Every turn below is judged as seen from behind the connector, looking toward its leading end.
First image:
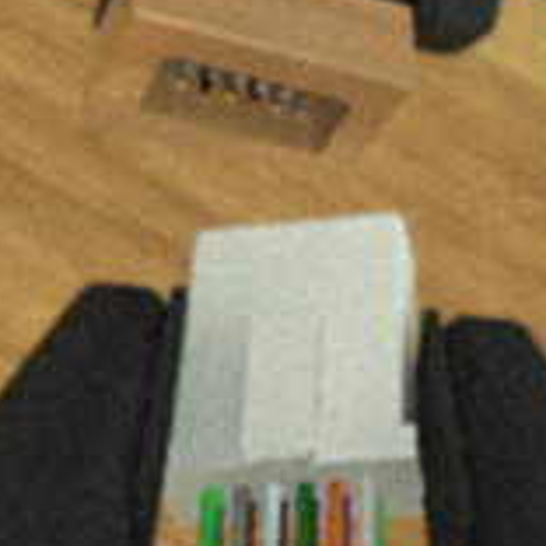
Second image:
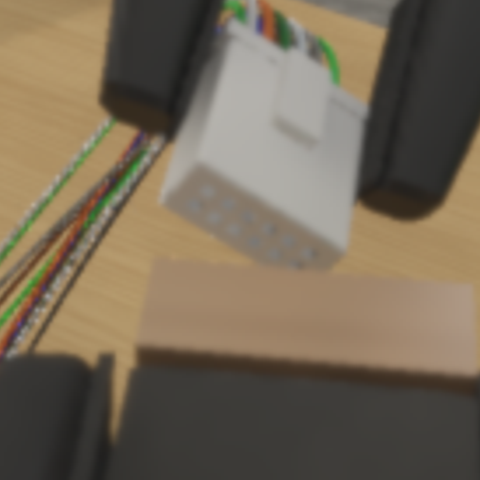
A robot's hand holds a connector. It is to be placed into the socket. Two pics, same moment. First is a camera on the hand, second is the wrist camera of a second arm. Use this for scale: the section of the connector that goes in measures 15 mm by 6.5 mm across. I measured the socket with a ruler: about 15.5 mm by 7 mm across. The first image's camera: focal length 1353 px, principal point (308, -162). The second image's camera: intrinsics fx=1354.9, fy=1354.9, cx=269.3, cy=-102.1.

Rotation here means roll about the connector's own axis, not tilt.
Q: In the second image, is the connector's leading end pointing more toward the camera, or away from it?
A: Toward
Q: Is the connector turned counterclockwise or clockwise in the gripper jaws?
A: Counterclockwise
